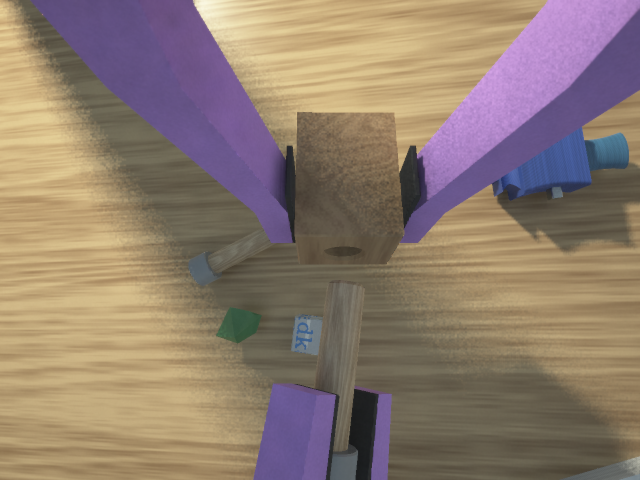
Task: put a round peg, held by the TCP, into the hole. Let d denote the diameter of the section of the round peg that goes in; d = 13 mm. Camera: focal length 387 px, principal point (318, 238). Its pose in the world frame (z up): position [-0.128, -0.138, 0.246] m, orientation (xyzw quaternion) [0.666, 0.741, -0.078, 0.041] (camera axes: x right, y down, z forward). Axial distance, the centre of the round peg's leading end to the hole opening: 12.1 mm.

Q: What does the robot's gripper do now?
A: Swing the round peg's back end 8.3° right and 5.4° closer to the camera, pivoting on its leading end. Move the round peg 1.0 mm left and 4.6 mm farther from the camera. Then push it straight in.

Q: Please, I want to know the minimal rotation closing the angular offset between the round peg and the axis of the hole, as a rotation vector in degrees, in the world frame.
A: [-2, -5, 8]

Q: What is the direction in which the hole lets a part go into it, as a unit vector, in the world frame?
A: [-0.94, -0.15, -0.29]

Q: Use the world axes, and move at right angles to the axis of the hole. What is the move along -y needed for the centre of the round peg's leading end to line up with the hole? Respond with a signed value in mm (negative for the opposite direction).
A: 1.2

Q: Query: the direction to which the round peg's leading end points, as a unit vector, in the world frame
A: [-0.98, -0.01, -0.21]
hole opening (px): (343, 253)
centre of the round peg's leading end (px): (346, 283)
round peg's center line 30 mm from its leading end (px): (335, 373)
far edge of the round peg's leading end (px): (346, 285)
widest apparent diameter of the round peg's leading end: 31 px
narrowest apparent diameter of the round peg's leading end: 5 px
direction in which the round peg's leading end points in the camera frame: [0.14, -0.96, 0.25]
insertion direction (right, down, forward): [0.00, -0.94, 0.35]
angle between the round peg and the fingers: 0.0°
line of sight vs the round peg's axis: 81.5°
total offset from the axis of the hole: 4.7 mm
